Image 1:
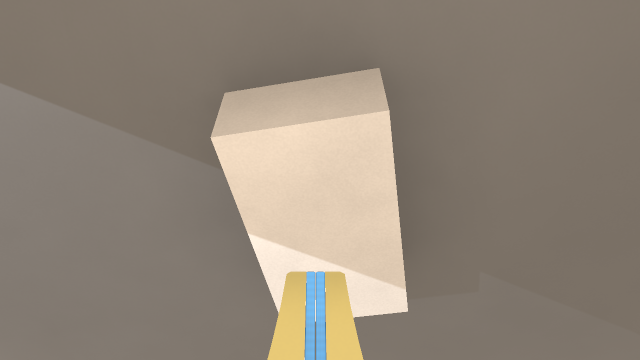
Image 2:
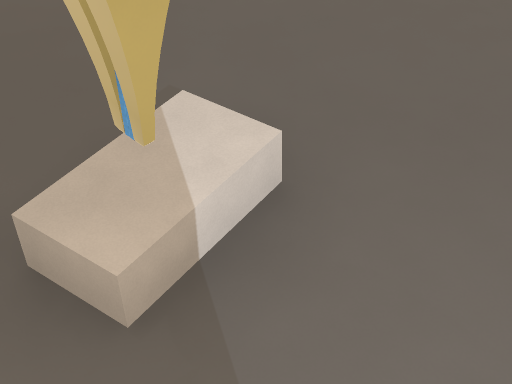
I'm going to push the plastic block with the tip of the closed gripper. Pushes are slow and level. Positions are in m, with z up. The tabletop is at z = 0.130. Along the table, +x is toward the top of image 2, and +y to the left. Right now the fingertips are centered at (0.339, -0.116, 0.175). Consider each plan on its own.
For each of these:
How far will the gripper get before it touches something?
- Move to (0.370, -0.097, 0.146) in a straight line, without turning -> About 0.033 m
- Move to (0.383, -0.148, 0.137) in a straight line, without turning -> About 0.037 m
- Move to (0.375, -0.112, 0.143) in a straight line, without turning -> About 0.032 m
